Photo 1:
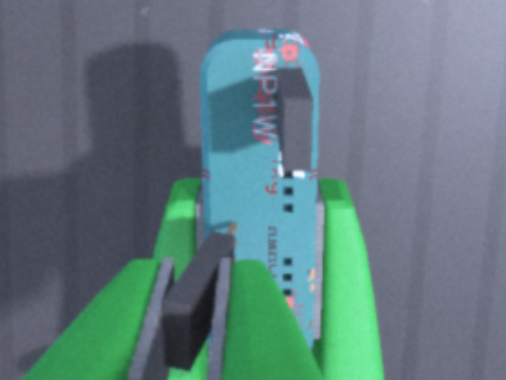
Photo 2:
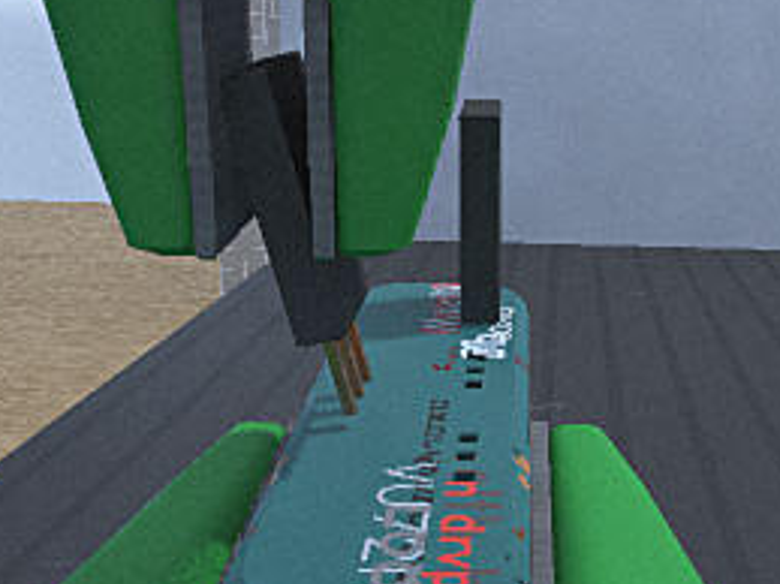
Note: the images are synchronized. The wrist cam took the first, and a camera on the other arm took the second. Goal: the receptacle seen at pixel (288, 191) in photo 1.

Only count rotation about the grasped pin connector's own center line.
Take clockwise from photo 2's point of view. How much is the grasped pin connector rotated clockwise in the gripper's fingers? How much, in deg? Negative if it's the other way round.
+3
